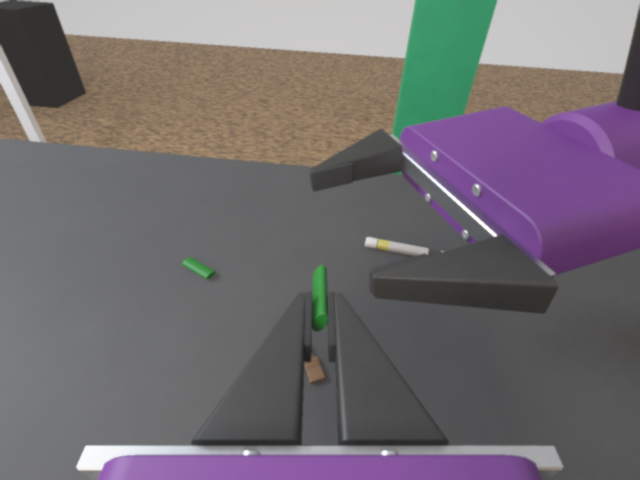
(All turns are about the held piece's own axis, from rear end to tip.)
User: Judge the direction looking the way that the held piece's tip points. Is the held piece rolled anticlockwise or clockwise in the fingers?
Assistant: Clockwise
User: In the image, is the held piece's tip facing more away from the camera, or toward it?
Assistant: Away
